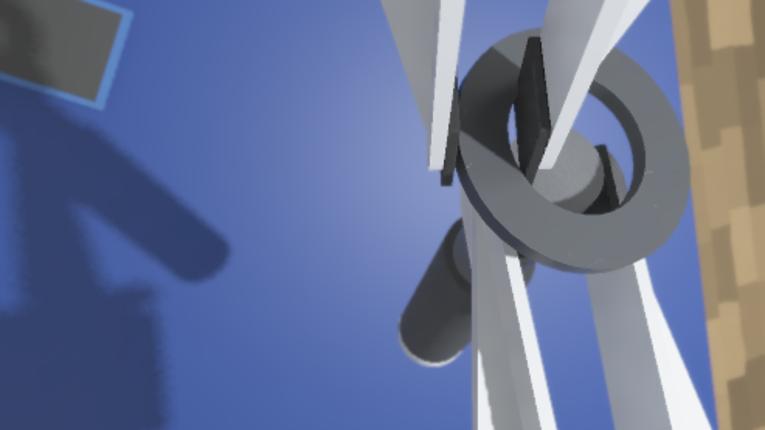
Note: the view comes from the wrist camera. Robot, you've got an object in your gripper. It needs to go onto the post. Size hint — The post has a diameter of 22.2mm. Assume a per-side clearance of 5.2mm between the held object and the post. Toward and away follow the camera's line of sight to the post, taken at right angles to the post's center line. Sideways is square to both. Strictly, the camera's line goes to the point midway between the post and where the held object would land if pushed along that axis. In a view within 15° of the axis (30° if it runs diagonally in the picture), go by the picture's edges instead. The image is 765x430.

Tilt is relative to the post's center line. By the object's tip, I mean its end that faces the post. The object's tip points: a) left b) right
a
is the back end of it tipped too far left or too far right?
right
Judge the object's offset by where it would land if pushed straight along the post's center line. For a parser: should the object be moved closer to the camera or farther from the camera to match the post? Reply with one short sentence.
It should be moved closer to the camera.
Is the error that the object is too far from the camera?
Yes
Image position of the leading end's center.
[567, 149]
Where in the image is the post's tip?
[555, 167]
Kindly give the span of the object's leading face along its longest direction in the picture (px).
255 px
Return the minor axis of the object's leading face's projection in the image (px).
205 px
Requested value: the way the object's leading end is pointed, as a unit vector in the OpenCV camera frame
[-0.28, 0.33, 0.90]
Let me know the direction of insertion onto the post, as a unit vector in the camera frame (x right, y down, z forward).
[-0.11, 0.41, 0.91]
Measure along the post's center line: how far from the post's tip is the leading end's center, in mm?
5.2 mm
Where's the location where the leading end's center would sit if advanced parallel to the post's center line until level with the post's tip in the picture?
[559, 160]
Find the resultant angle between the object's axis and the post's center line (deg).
10.7°
